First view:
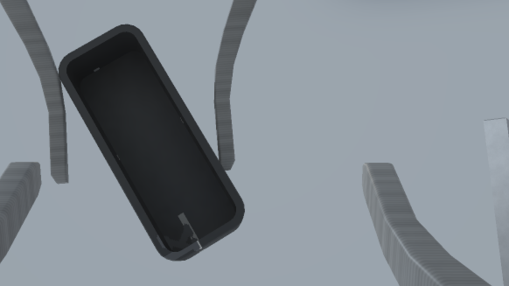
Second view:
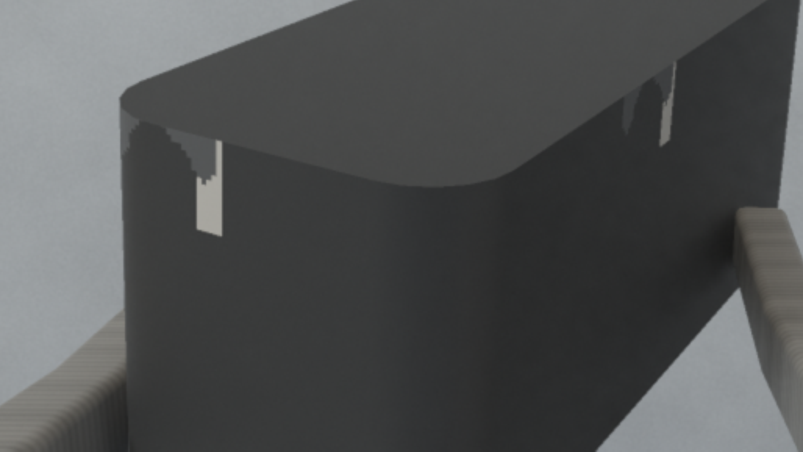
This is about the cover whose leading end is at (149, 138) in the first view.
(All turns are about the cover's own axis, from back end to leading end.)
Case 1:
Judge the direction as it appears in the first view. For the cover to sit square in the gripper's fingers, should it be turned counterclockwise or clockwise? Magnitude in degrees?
clockwise, 26°
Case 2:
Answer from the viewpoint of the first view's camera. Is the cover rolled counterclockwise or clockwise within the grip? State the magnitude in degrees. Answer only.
counterclockwise, 26°
